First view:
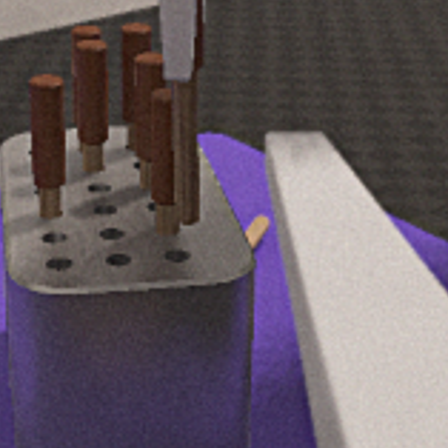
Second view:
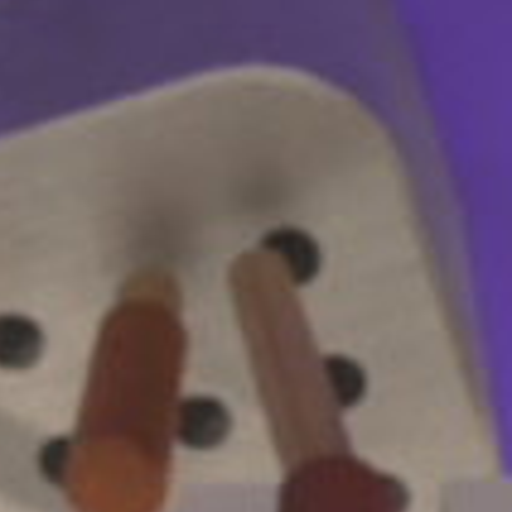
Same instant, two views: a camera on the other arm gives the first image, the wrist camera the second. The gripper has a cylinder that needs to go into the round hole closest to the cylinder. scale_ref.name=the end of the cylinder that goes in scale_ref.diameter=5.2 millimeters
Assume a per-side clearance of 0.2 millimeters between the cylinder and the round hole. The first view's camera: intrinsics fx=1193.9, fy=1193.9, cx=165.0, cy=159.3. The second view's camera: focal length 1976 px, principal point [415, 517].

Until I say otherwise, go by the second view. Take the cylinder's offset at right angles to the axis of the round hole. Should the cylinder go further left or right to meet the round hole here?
right
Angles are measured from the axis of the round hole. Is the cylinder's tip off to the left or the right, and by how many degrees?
The left, 9°
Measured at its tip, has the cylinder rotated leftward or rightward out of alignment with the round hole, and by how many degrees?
Leftward, 9°
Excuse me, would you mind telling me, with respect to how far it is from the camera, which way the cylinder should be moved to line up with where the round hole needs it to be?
Farther from the camera
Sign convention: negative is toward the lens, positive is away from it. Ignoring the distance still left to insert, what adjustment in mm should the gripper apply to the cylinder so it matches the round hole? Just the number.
1.6
